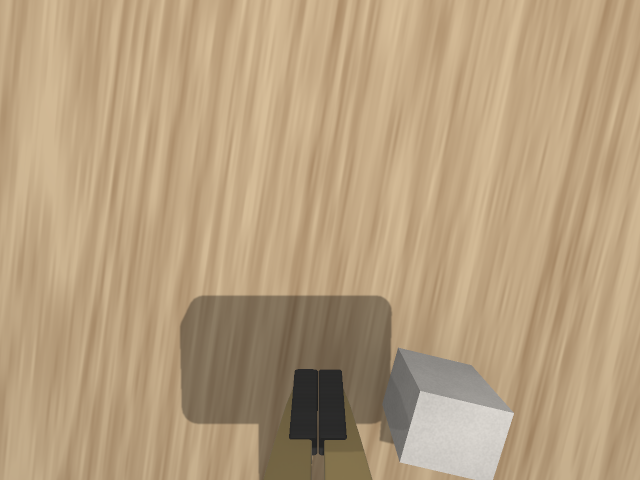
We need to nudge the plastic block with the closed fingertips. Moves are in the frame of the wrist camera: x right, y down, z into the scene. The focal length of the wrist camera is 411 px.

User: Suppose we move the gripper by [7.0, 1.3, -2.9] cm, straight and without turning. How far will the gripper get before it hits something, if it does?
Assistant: About 1.9 cm
